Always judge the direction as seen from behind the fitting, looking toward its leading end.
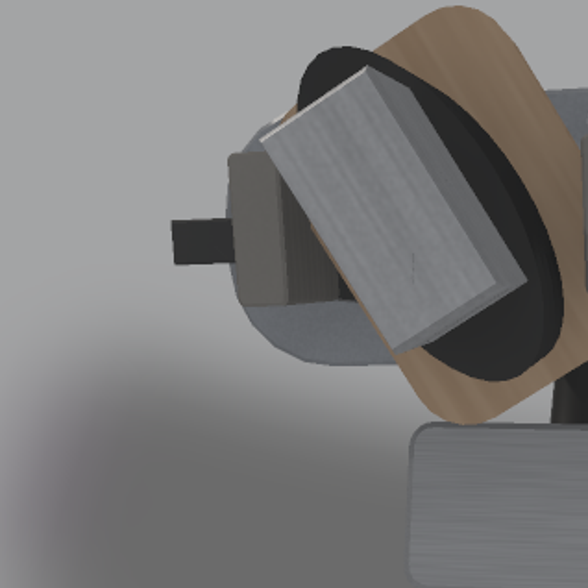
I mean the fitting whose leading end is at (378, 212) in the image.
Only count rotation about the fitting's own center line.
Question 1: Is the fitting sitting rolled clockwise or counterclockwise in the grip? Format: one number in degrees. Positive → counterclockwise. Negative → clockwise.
-29.7
